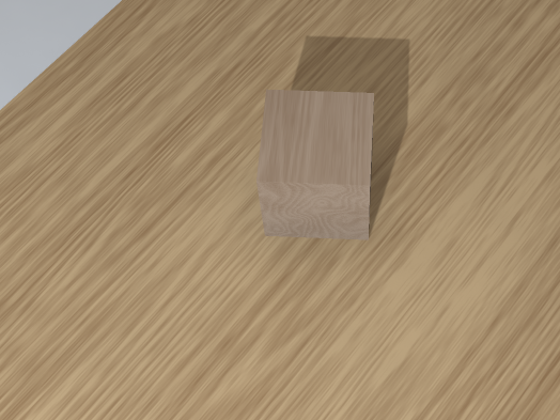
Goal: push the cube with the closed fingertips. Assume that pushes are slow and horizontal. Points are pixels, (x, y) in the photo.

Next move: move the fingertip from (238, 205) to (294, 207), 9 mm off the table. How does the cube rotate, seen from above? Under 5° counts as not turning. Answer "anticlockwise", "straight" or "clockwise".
anticlockwise
